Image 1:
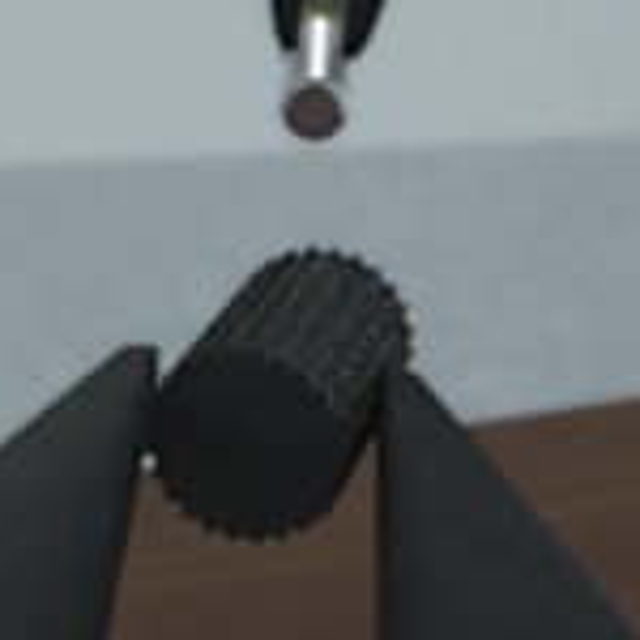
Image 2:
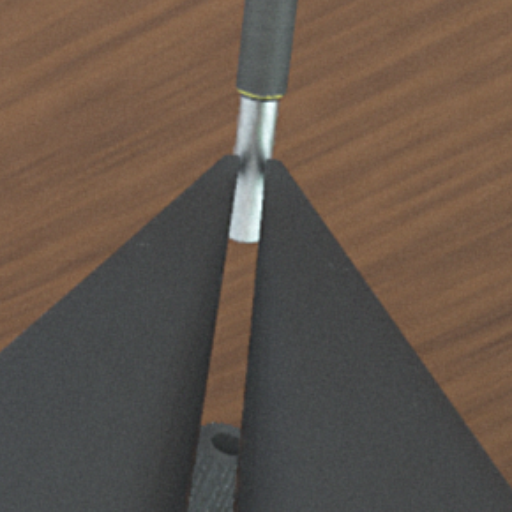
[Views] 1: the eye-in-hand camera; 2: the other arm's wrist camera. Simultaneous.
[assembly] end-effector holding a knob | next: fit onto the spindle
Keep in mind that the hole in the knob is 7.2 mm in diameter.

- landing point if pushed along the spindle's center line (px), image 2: (255, 231)
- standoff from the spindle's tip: 50 mm
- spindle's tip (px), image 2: (243, 237)
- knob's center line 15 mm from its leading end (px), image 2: (206, 492)
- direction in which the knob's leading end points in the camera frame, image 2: [0.32, -0.91, -0.25]
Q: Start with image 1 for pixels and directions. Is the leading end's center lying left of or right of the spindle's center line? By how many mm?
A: 2 mm right
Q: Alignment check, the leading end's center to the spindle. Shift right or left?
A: left
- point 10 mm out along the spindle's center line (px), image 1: (312, 139)
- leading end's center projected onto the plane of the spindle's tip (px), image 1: (330, 145)
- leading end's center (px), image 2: (228, 444)
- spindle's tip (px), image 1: (314, 111)
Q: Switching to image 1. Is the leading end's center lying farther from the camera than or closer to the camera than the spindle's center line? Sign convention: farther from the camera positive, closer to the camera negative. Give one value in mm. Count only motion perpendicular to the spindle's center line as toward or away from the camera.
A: 3
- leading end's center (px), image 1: (323, 333)
